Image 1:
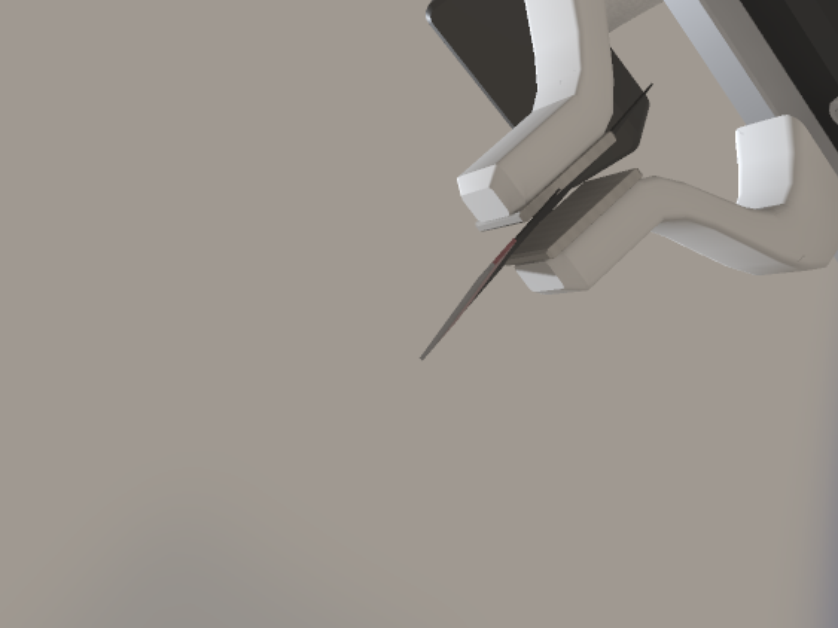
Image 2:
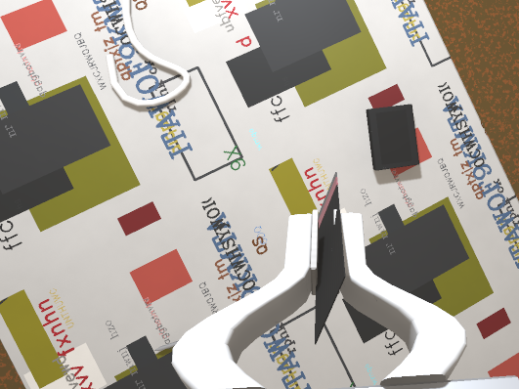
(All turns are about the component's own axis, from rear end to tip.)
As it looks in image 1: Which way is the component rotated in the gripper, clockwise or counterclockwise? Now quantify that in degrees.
20 degrees counterclockwise

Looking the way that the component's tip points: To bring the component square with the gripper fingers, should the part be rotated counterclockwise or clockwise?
Counterclockwise

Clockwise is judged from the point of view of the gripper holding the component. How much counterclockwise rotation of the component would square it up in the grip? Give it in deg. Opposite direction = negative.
+20

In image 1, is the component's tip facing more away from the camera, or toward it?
Toward
